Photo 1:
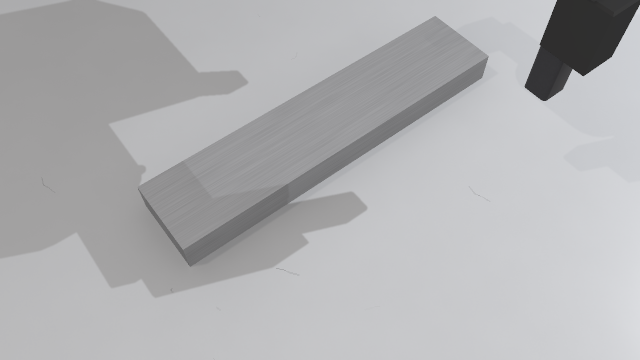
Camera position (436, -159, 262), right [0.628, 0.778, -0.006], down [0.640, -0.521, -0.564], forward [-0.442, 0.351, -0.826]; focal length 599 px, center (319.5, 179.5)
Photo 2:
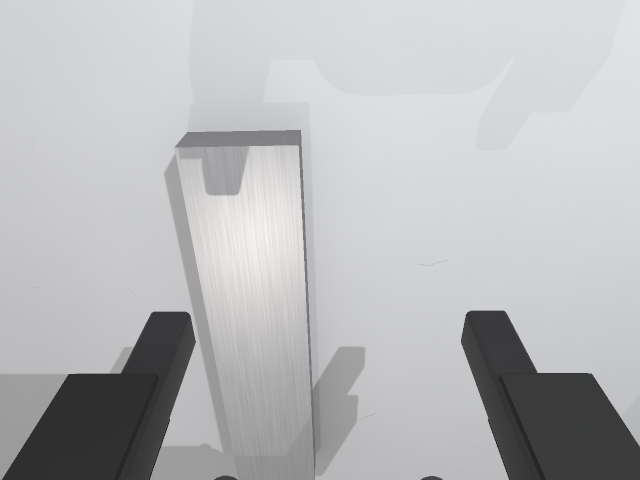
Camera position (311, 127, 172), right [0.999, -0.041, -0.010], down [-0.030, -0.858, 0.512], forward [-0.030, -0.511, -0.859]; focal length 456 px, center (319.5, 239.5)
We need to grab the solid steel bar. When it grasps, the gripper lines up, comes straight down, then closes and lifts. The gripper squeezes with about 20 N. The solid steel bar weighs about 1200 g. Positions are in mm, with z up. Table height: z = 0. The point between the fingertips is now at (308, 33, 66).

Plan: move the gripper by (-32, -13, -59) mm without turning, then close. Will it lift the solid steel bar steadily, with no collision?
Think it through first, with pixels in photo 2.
Open fingertips: (160, 259) and (349, 258)
Their height above the table: 7 mm
Way in: clear.
The fingers overlap it by 11 mm from their tips.
Width at the pads: 43 mm
Once gripped, the pads press on it head-on.
Weight: about 1200 g
Center of mass: (263, 342), 47 mm horizontally from the middle of where it's gripped
That's more twist than the pads can resist.
Answer: No.

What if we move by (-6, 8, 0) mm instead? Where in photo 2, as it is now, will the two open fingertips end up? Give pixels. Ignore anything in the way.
(170, 308) and (447, 307)

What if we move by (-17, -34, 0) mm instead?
(164, 404) and (402, 404)

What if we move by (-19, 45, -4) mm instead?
(95, 189) and (408, 186)

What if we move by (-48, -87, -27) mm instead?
(139, 434) and (317, 435)
